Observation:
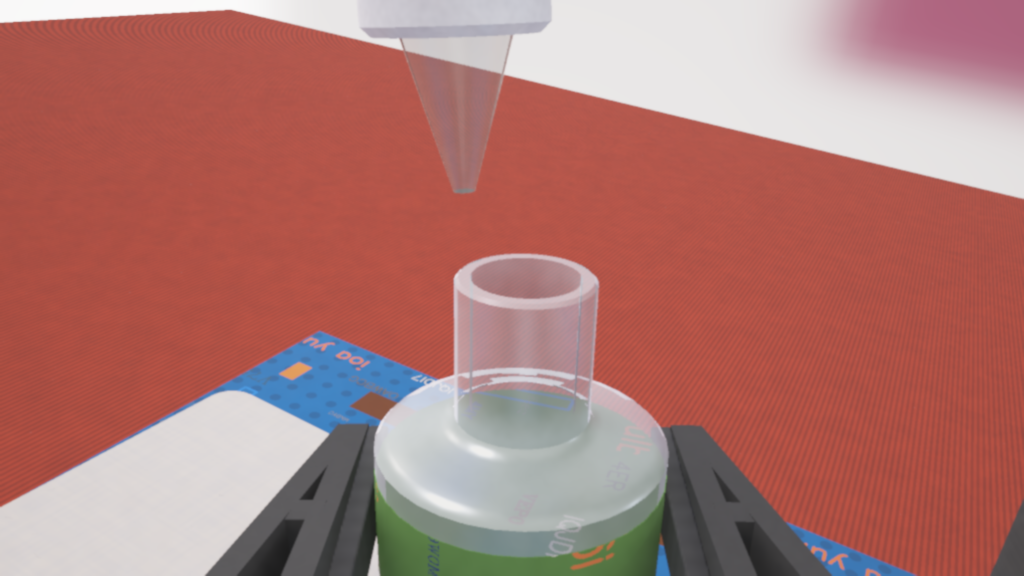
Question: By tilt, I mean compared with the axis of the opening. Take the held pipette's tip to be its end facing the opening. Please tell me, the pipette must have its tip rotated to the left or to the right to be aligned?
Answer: To the left.
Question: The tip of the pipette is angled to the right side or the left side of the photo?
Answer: It is angled to the right side.
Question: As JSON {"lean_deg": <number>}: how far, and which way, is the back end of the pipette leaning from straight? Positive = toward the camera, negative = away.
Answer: {"lean_deg": -3.4}
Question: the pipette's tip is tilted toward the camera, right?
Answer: yes
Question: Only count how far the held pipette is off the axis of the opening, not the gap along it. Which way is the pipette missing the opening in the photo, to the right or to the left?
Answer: It's missing it to the left.
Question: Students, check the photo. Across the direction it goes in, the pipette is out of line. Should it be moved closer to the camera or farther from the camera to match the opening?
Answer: Closer
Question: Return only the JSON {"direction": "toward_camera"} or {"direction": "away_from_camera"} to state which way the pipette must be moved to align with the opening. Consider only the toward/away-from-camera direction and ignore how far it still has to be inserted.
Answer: {"direction": "toward_camera"}
